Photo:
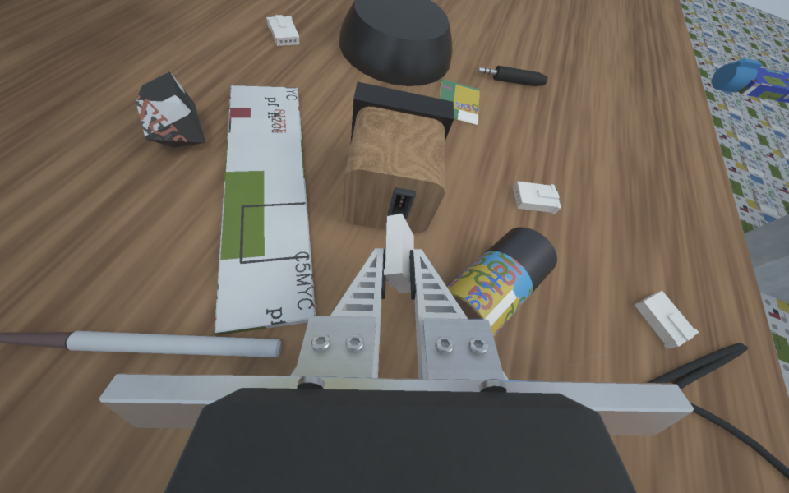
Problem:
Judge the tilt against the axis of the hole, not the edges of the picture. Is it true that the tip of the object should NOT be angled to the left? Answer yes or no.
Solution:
yes

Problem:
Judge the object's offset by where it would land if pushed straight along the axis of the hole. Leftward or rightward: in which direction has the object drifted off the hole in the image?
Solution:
Rightward

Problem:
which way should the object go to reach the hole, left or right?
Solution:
left

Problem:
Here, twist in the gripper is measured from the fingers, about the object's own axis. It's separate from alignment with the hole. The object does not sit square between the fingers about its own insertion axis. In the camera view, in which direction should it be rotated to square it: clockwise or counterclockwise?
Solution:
Clockwise

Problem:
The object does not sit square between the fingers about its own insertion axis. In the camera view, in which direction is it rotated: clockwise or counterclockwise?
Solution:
Counterclockwise

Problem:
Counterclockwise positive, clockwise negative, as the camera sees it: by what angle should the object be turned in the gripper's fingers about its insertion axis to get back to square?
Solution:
-19.9°

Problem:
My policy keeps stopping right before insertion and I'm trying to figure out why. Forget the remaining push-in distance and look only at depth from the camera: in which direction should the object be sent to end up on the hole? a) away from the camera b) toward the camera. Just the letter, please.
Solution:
a

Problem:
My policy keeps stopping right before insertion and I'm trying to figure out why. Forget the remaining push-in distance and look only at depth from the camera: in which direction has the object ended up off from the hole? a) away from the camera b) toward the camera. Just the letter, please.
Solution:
b

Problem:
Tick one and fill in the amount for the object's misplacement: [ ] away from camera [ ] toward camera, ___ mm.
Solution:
Toward camera, 9.0 mm

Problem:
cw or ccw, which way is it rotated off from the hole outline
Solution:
ccw

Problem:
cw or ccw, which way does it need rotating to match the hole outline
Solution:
cw
